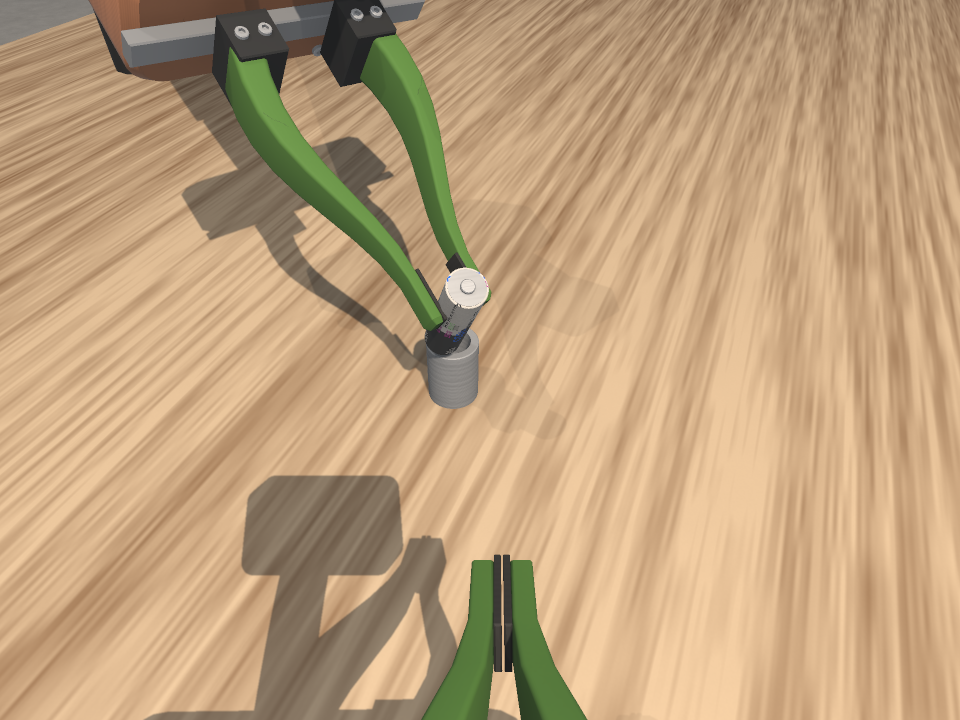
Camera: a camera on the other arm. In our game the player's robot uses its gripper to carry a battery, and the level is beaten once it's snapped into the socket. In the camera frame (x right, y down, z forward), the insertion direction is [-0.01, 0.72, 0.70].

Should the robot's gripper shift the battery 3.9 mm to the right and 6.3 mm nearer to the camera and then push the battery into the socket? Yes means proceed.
No. That move goes the wrong way. Swing the battery's rear end 10° to the left and 29° further from the camera, pivoting on its tip. Shift the battery 3.9 mm to the right and 6.3 mm further from the camera. Then push it straight in.

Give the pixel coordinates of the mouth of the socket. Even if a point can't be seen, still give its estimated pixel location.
[452, 340]

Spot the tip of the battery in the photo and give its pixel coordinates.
[442, 338]

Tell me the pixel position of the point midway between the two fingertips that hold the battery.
[460, 315]

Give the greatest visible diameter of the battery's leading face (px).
36

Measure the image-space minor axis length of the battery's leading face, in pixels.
34

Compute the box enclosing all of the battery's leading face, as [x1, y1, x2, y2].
[424, 321, 460, 355]

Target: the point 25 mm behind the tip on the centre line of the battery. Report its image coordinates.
[453, 315]

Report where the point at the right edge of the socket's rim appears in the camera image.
[470, 340]

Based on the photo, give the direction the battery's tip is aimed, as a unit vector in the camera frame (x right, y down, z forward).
[-0.21, 0.29, 0.93]

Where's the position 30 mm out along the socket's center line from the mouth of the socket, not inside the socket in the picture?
[451, 281]

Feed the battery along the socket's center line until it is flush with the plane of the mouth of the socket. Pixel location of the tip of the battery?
[443, 351]

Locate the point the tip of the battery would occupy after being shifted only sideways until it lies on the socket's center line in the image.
[452, 327]
